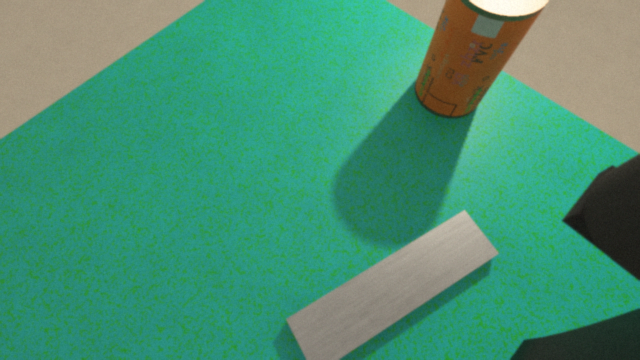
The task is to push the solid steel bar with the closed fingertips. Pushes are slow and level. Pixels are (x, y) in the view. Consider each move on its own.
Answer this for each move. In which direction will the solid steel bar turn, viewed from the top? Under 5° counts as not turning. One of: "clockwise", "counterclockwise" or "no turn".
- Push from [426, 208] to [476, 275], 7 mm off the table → clockwise
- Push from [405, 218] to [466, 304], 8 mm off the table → clockwise
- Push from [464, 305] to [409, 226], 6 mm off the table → counterclockwise
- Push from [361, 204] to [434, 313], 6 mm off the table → clockwise
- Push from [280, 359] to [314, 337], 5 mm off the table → no turn
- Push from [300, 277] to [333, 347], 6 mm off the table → counterclockwise
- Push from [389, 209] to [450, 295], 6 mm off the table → clockwise
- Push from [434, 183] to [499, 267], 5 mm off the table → clockwise
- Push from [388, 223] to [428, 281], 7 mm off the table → clockwise
